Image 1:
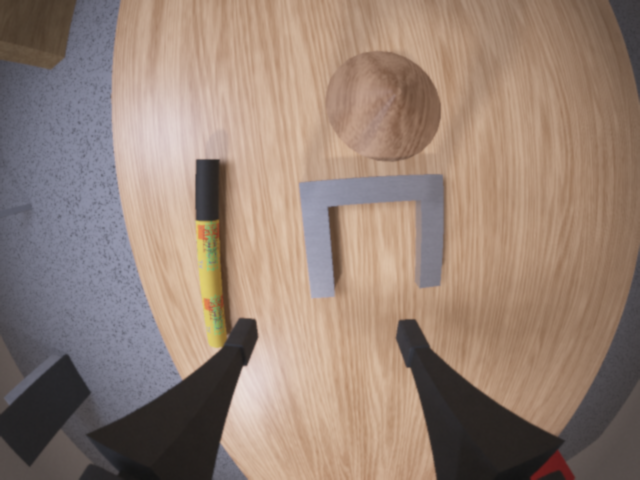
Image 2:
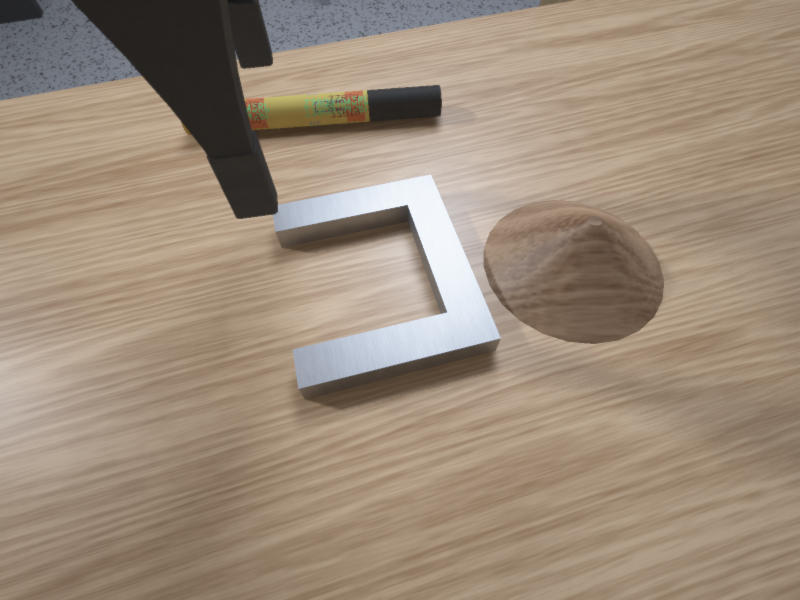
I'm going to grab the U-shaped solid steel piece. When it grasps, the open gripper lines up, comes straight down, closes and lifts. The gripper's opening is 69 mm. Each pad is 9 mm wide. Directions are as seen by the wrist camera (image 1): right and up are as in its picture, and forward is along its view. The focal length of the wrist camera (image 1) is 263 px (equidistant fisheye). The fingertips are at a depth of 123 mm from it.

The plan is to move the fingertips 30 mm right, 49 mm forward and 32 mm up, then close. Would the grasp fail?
Yes.

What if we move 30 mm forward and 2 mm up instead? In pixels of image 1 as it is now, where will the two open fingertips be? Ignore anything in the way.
[269, 309] and [382, 310]

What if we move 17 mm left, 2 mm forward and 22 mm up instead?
[224, 284] and [363, 287]
